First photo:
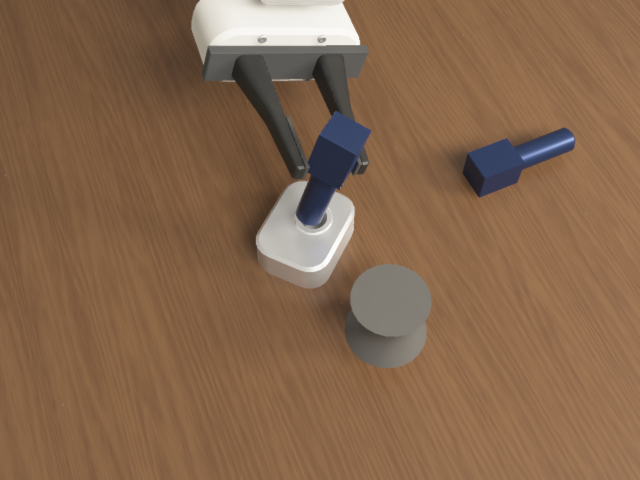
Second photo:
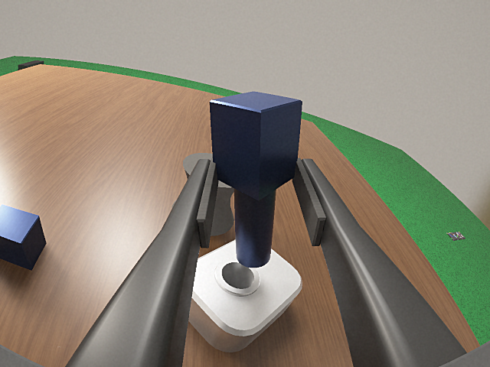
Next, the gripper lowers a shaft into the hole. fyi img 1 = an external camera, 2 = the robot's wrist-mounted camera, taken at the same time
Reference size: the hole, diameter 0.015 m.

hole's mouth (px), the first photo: (313, 217)
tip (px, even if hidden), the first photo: (307, 216)
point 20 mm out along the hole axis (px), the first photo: (313, 196)
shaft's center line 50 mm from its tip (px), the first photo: (335, 155)
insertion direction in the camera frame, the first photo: [0.00, 0.51, 0.86]
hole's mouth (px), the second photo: (238, 275)
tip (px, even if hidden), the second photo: (253, 258)
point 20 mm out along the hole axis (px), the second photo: (252, 244)
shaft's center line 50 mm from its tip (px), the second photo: (255, 150)
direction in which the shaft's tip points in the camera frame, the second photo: [0.00, 0.86, 0.51]
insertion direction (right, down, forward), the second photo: [-0.29, 0.83, 0.48]
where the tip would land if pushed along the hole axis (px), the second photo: (247, 270)
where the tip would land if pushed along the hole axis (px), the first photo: (308, 225)

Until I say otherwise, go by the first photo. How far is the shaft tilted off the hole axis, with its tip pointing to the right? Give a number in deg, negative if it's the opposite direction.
-16

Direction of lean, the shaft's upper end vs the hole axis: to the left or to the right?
right

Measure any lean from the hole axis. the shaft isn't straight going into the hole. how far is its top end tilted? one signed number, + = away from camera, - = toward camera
+5°

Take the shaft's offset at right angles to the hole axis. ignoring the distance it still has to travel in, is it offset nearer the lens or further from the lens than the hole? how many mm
nearer the lens, 5.0 mm

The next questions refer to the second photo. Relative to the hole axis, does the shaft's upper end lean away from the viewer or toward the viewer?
toward

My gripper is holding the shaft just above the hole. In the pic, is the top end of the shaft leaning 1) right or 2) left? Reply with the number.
2
